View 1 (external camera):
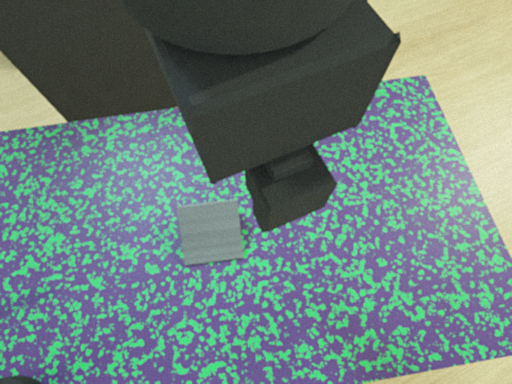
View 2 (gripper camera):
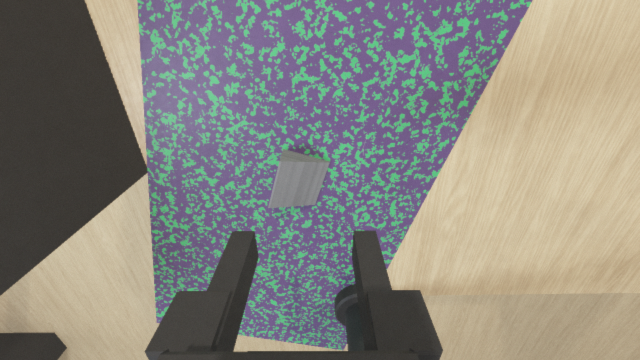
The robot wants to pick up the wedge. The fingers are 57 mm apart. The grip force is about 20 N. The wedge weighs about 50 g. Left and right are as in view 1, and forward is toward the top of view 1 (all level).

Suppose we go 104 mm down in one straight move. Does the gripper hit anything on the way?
No.
